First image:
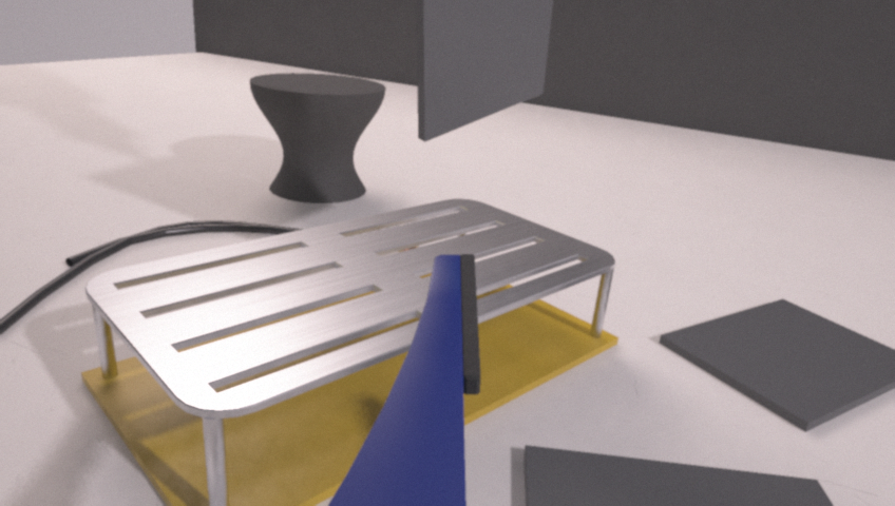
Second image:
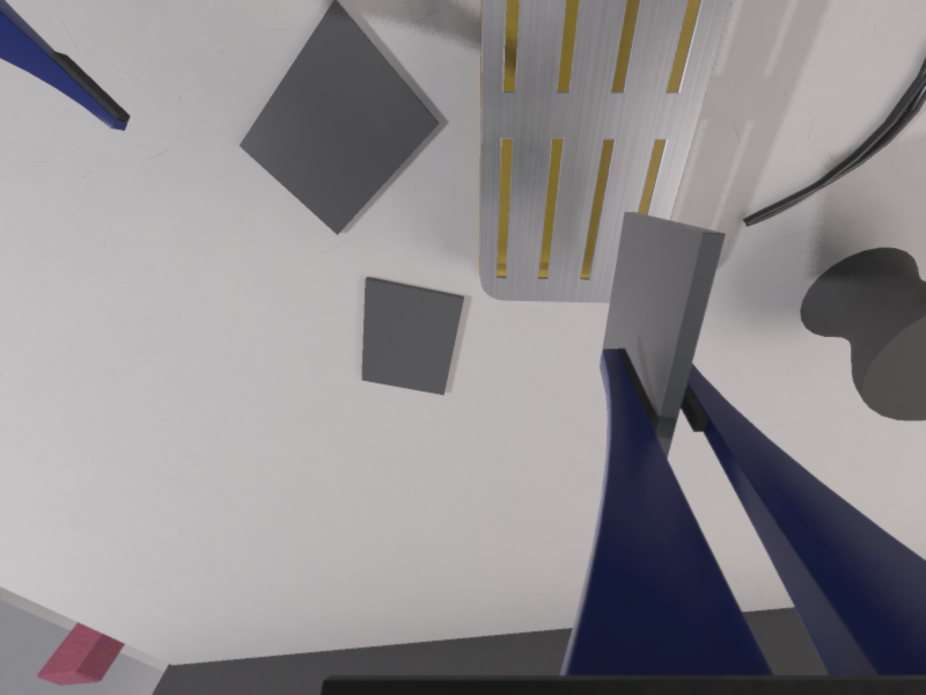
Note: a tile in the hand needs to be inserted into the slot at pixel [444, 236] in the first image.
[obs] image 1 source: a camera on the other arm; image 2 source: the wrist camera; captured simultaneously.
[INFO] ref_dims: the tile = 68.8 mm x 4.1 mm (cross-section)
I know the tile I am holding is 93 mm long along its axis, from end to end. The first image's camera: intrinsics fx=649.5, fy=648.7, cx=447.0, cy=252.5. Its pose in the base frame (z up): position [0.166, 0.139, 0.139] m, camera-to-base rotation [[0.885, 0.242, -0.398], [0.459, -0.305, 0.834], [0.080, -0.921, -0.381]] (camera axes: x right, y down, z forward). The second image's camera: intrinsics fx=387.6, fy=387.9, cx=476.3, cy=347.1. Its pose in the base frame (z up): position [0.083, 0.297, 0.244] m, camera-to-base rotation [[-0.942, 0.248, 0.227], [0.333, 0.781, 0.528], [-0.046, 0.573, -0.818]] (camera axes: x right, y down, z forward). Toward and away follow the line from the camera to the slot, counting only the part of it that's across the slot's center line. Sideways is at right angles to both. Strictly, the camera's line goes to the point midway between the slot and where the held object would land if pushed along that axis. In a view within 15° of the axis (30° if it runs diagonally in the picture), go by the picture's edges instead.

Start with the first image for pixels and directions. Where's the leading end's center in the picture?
(484, 114)

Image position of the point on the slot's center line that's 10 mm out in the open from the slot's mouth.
(445, 214)

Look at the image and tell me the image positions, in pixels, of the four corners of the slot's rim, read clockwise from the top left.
(374, 251), (495, 220), (503, 224), (382, 256)

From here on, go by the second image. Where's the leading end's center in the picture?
(615, 295)

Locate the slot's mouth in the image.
(595, 216)

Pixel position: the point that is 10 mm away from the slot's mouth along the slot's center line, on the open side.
(600, 222)

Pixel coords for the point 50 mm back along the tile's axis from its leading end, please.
(636, 333)

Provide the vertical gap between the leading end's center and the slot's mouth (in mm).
50.1 mm

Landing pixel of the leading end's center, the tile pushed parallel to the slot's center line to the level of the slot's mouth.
(592, 252)

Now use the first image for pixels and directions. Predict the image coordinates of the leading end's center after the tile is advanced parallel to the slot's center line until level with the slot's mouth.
(473, 227)

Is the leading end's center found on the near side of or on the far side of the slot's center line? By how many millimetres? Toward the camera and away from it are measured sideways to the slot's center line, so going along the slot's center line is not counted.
far side, 15.0 mm

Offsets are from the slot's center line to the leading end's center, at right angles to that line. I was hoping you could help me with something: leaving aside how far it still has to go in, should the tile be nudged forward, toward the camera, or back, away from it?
forward

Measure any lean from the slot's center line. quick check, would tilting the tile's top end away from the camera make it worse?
no

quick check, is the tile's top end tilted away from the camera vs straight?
no

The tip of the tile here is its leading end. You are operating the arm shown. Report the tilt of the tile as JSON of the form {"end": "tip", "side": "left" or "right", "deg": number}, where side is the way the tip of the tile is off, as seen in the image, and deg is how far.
{"end": "tip", "side": "right", "deg": 3}

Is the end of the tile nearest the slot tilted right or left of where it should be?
right
